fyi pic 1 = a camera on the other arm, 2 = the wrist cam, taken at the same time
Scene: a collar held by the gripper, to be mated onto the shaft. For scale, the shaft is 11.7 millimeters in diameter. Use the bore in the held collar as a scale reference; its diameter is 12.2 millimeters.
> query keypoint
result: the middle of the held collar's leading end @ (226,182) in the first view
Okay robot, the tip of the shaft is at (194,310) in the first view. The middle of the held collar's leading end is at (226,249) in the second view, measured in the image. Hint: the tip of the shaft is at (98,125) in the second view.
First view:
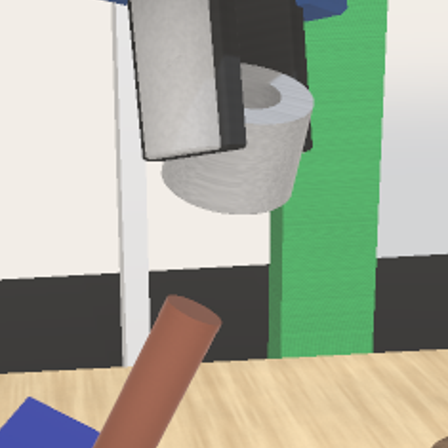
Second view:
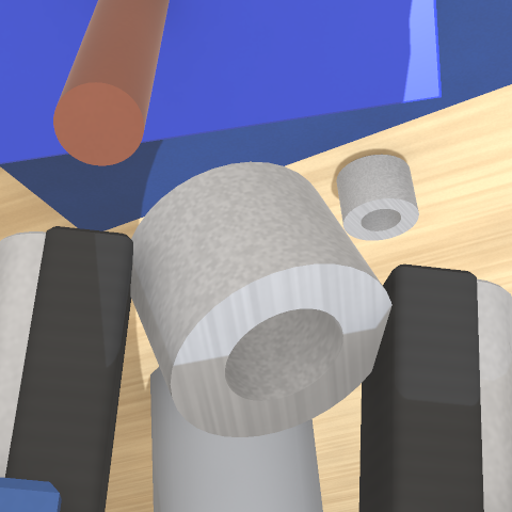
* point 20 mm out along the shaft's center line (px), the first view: (242,216)
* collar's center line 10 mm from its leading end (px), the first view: (237,128)
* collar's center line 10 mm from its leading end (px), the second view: (260,311)
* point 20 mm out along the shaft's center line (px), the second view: (77,198)
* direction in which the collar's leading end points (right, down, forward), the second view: [-0.33, -0.63, 0.70]
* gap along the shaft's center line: 27.2 mm
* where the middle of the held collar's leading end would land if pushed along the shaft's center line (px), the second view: (228,140)
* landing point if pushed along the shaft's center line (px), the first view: (158,318)
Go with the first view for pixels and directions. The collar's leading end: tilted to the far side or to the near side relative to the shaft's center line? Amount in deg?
18° to the far side
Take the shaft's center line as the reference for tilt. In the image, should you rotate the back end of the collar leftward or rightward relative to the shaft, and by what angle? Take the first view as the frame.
Rightward, 13°
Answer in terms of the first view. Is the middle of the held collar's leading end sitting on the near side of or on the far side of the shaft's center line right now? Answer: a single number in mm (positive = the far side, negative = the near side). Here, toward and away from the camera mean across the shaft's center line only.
-16.1
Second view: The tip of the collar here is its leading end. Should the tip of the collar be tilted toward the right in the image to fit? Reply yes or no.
yes
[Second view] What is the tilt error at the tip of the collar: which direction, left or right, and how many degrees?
Left, 22°
